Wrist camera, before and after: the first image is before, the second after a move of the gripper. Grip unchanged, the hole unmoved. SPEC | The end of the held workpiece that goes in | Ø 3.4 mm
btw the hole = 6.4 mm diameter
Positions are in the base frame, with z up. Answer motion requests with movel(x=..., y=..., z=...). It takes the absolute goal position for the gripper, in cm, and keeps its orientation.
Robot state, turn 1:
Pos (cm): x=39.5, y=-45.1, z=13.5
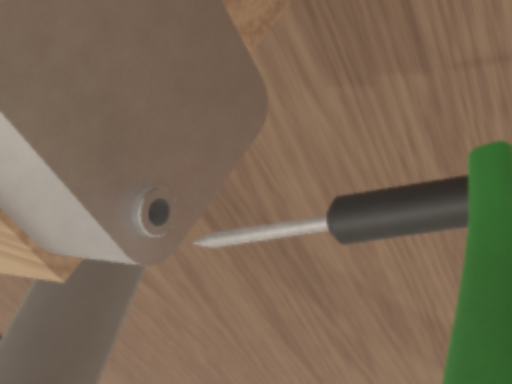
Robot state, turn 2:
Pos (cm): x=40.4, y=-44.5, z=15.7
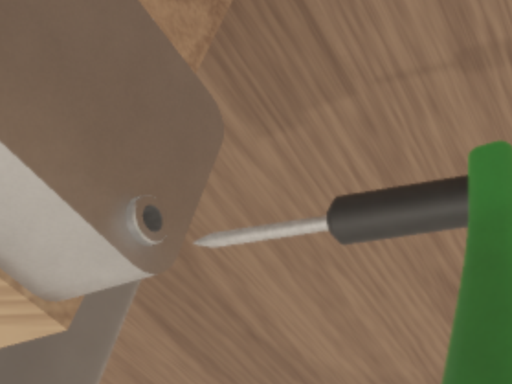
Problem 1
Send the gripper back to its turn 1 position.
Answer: movel(x=39.5, y=-45.1, z=13.5)
